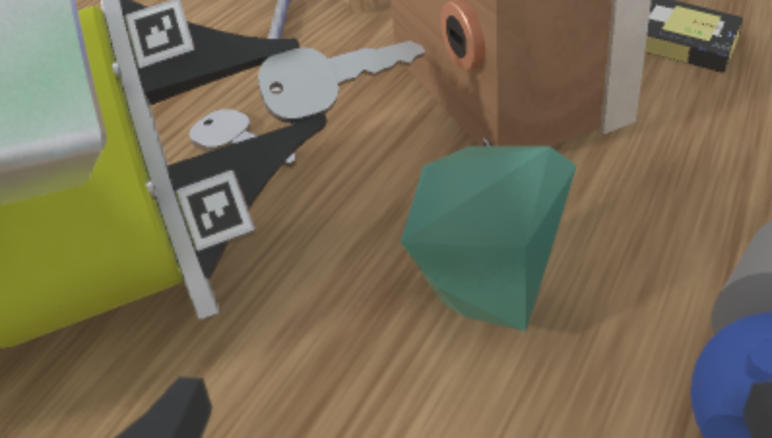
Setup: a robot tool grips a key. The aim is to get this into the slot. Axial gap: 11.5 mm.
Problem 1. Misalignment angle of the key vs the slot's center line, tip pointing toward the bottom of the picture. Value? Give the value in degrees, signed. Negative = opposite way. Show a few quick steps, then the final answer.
Tip at (422, 51)
50 mm back along its center line: (262, 94)
If it were straight, that would be at (264, 101)
The difference has a component of 7.1 px toward the top of the picture
At about 3.54 px/mm, that's 7.1 / 3.54 = 2.0 mm
Its back end leans asin(2.0 / 50) = 2° that way, so its tip points toward the bottom of the picture
Answer: +2
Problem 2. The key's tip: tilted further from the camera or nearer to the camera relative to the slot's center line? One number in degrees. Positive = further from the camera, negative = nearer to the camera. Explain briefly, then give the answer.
If it were straight, the key would be seen about 70° from end-on
It's seen about 69° from end-on
Its back end leans 70 - 69 = 1° nearer to the camera, so its tip points further from the camera
Answer: +1
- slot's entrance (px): (456, 36)
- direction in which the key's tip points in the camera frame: [0.87, -0.29, 0.40]
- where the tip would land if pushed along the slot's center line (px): (456, 41)
